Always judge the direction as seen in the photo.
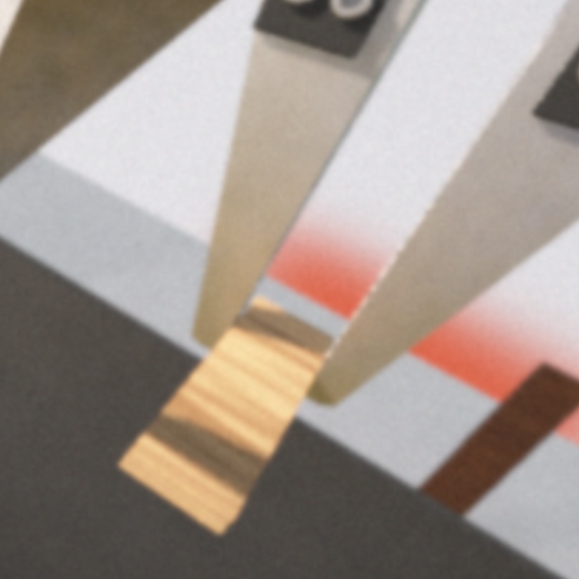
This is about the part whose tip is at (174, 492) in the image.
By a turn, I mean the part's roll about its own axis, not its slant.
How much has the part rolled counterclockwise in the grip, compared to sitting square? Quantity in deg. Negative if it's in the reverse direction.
-5
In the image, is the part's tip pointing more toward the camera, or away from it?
toward
